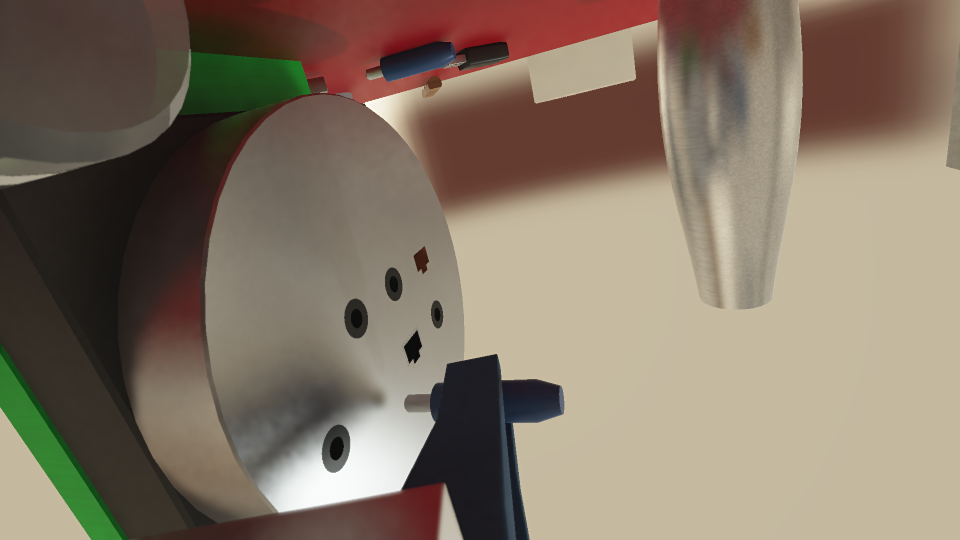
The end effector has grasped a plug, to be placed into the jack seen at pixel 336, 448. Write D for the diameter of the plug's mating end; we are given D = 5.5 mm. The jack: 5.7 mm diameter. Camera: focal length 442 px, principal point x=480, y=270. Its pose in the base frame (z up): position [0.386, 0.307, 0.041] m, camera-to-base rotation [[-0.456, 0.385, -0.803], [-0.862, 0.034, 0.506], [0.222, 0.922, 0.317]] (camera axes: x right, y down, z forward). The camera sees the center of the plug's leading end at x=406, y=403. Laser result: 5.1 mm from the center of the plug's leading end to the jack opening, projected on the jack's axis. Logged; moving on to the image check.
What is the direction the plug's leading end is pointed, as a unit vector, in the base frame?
[0.22, 0.98, 0.00]
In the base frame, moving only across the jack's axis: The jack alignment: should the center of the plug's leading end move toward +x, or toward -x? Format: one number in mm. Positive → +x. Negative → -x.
28
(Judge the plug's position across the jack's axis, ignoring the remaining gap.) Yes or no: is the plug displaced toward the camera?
No
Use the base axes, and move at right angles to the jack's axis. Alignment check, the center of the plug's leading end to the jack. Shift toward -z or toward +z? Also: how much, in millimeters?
-z, 8 mm
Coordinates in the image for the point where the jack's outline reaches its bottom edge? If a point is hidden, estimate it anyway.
x=335, y=460
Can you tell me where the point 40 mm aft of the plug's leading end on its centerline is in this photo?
x=529, y=400
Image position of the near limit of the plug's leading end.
x=404, y=403
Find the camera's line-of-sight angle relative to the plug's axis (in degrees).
61 degrees
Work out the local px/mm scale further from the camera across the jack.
2.4
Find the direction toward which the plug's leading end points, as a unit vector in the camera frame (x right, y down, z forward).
[-0.94, 0.12, 0.32]
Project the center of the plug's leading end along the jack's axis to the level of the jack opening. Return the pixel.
x=392, y=403
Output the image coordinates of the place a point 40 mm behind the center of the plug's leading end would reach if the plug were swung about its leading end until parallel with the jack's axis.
x=529, y=400
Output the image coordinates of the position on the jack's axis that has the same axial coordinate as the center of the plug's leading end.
x=353, y=448
